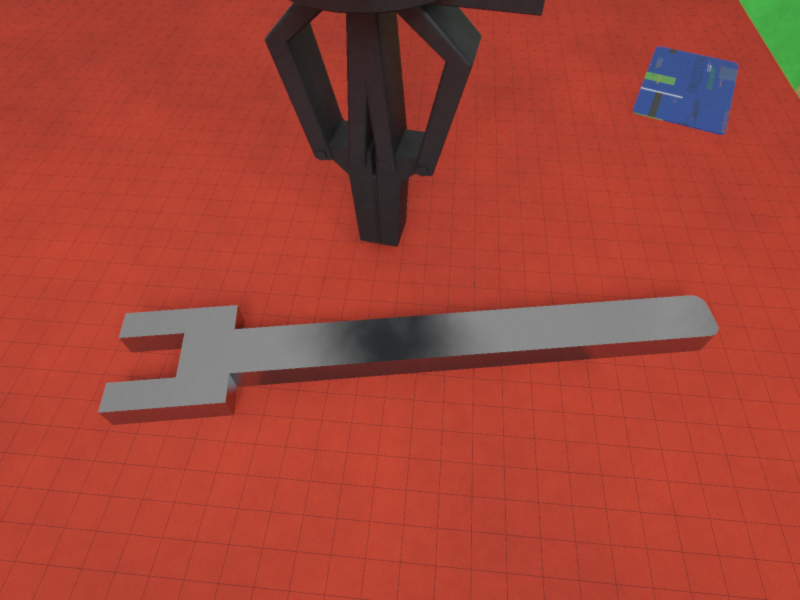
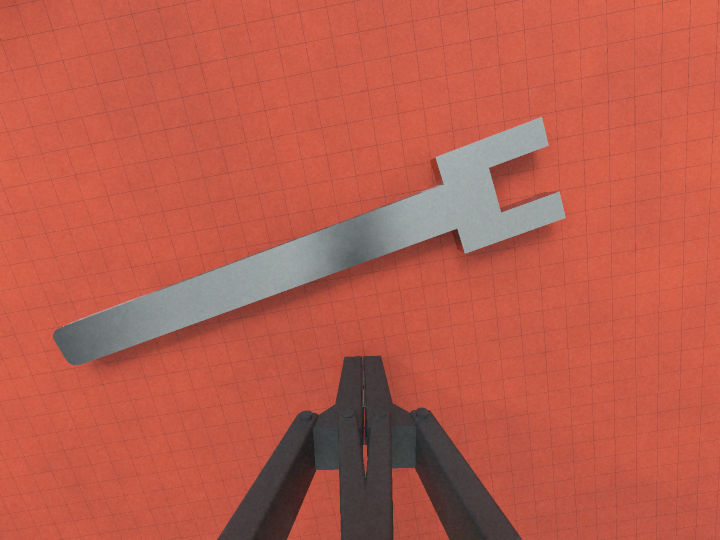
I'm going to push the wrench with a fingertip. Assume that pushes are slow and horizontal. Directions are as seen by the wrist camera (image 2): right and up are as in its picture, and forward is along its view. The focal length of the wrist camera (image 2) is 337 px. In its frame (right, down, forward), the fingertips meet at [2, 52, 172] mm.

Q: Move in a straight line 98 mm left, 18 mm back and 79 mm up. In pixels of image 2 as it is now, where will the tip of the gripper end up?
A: [150, 211]

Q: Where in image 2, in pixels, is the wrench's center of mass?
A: [317, 253]

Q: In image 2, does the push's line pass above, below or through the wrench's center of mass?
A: Below it

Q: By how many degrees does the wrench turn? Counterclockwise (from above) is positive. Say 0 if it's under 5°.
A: -26
